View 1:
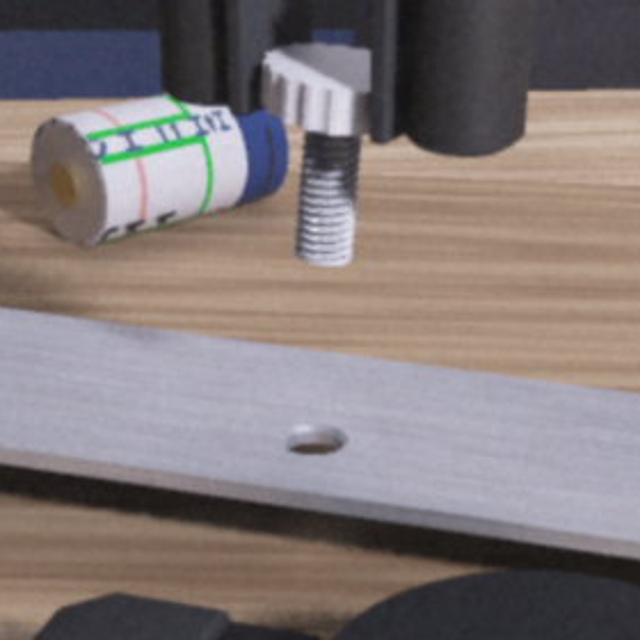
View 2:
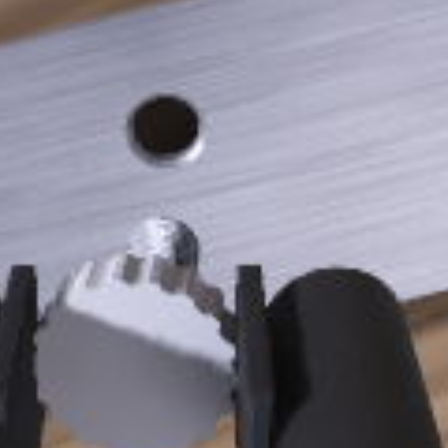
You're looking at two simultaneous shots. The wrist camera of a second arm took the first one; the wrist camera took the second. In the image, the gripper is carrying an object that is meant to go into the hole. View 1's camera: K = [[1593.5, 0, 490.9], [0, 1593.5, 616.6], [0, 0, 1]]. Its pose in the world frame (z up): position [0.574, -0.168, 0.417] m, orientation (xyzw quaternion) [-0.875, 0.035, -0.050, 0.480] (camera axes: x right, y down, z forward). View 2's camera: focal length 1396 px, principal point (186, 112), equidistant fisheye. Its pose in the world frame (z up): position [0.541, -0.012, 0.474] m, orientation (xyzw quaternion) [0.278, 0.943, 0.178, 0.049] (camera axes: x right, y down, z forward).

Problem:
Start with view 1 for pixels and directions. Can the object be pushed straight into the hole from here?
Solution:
Not yet. Swing the object's rear end 5 degrees left and 3 degrees farther from the camera, pivoting on its tip. Move the object 1 mm left and 2 mm closer to the camera. Then guide it straight in.
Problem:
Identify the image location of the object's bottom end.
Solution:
(322, 255)
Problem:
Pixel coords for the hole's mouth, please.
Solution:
(313, 439)
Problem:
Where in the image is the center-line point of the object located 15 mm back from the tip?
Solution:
(331, 148)
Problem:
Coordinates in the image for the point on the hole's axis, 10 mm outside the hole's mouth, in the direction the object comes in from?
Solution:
(312, 375)
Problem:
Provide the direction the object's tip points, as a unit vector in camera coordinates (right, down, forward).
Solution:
[-0.14, 0.81, 0.57]
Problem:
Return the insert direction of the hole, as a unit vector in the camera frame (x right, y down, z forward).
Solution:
[-0.05, 0.84, 0.53]
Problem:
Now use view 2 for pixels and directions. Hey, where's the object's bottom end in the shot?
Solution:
(164, 248)
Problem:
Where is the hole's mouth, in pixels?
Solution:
(166, 131)
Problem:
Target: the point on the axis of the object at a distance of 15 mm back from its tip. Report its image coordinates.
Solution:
(147, 316)
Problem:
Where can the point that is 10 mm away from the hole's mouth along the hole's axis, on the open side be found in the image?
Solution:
(165, 163)
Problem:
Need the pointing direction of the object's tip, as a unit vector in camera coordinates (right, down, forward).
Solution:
[0.10, -0.35, 0.93]
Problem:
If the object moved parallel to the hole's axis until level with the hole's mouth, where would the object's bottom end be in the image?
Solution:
(166, 151)
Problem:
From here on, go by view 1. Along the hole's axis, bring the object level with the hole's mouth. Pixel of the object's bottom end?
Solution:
(323, 432)
